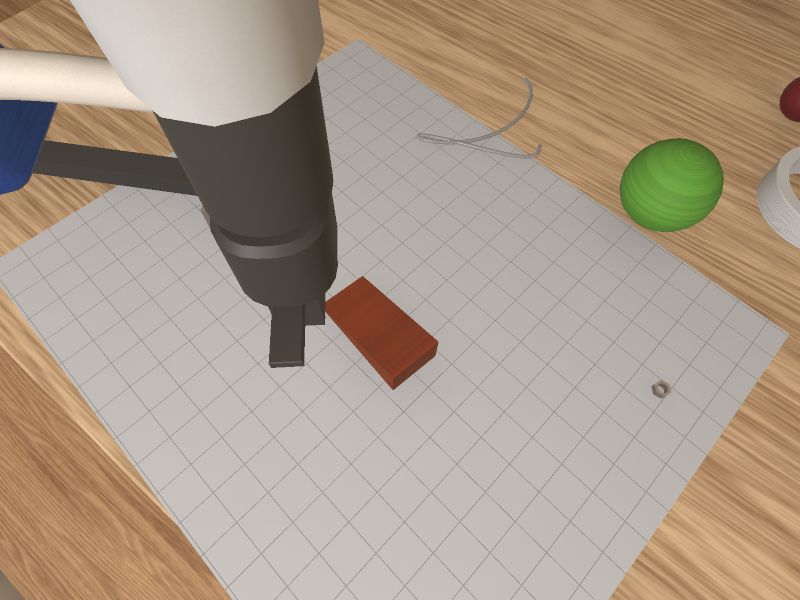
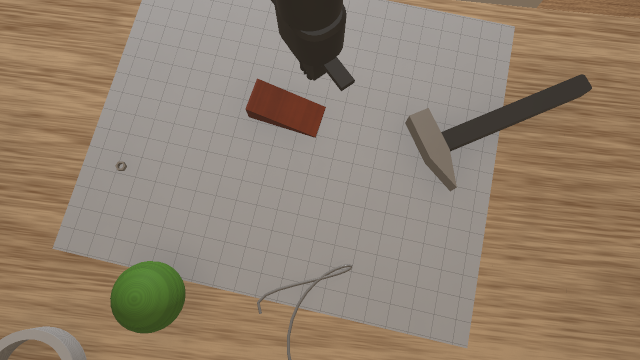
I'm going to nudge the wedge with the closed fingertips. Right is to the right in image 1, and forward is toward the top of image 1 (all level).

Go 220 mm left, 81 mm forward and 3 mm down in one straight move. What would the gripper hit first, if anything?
Nothing
